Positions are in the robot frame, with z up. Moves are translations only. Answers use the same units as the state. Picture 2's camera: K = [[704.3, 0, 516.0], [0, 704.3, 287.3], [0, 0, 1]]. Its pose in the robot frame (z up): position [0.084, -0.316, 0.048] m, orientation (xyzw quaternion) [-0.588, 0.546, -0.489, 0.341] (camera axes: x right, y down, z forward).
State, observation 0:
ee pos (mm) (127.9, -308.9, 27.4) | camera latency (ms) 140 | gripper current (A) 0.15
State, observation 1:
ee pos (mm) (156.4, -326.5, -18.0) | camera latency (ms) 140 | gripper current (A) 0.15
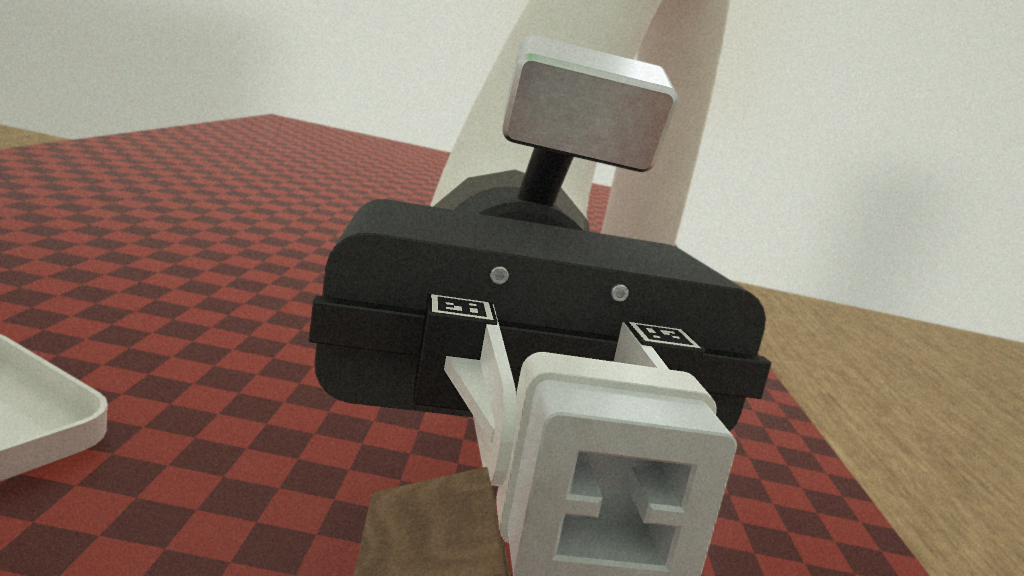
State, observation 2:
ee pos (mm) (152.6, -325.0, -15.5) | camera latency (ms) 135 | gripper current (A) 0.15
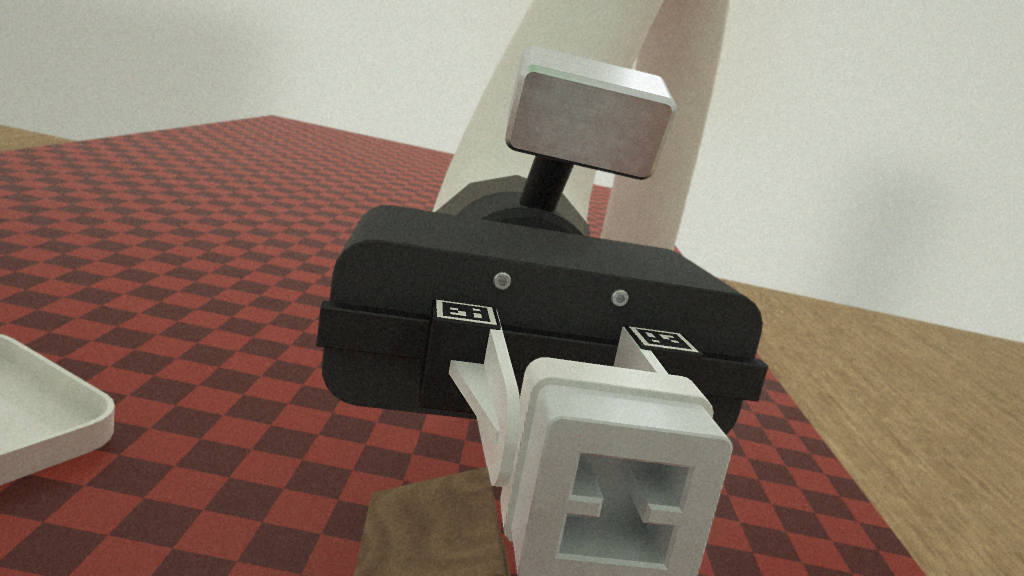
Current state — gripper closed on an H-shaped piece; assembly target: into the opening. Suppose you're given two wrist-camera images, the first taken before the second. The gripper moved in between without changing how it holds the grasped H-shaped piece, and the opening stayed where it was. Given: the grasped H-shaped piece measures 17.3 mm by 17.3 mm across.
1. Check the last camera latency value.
135 ms
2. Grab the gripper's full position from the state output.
(152.6, -325.0, -15.5)
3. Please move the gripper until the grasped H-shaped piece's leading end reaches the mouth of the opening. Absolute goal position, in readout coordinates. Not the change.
(164.1, -356.6, -16.2)
